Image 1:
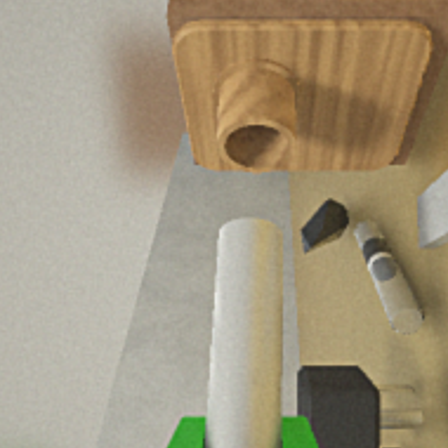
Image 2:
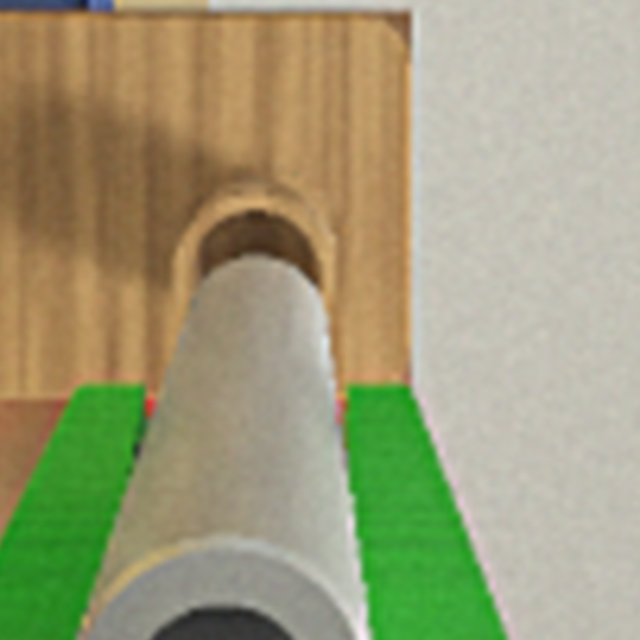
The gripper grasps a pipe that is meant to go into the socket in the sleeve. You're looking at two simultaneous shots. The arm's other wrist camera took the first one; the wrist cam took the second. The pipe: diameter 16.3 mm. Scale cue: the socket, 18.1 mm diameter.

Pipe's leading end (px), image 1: (251, 235)
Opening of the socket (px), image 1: (256, 147)
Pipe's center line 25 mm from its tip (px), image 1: (247, 326)
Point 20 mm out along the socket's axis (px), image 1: (255, 206)
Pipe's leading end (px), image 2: (255, 326)
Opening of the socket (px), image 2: (255, 275)
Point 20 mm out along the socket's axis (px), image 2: (249, 303)
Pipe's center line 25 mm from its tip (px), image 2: (250, 381)
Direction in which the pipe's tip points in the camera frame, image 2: [-0.02, -0.01, 1.00]
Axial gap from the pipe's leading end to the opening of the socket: 29 mm
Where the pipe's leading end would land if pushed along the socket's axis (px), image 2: (263, 281)
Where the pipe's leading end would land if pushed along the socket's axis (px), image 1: (252, 145)
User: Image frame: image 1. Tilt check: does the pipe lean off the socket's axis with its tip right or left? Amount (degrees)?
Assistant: Right, 1°
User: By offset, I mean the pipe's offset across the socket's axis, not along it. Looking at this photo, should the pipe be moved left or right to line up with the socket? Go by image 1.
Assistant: It should be moved right.
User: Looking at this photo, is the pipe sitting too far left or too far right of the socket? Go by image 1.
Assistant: It's sitting too far left.
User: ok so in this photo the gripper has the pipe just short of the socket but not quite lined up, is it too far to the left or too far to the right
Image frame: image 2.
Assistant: too far to the right
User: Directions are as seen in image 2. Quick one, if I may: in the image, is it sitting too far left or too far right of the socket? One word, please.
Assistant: right
